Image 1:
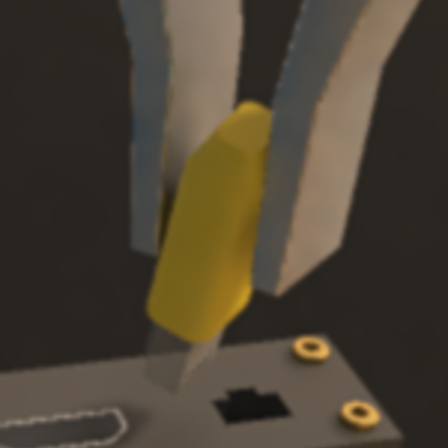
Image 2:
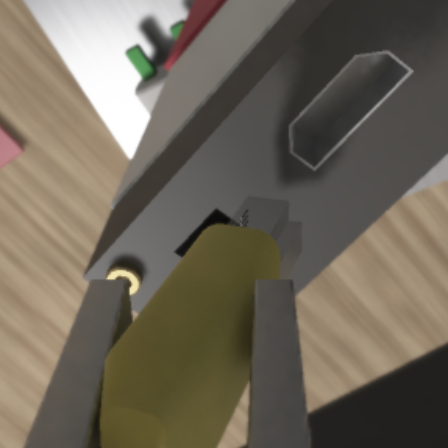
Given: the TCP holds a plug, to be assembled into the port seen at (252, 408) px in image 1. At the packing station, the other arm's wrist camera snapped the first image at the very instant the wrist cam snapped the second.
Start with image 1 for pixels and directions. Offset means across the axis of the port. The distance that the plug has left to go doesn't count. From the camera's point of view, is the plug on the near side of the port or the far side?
The near side.
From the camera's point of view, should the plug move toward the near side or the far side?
Toward the far side.
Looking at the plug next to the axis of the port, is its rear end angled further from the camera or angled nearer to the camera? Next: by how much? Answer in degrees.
13° nearer
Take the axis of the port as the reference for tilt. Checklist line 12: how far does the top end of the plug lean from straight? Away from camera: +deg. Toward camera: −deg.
-13°
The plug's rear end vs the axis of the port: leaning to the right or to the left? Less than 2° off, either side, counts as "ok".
right
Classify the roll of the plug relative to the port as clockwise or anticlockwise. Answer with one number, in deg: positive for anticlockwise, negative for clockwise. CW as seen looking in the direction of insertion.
39
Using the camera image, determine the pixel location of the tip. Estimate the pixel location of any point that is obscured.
(178, 367)
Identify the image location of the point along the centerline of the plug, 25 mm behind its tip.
(210, 259)
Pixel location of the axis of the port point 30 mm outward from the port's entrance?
(279, 254)
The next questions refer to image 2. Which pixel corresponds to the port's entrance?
(211, 241)
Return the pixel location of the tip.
(268, 231)
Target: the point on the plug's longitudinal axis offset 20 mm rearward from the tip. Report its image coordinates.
(228, 296)
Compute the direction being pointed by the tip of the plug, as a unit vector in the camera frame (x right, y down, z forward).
[0.25, -0.28, 0.93]
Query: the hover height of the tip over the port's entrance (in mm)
8.3
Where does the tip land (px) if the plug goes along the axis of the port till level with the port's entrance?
(272, 202)
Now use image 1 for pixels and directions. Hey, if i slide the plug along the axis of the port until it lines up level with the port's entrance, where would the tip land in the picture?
(172, 407)
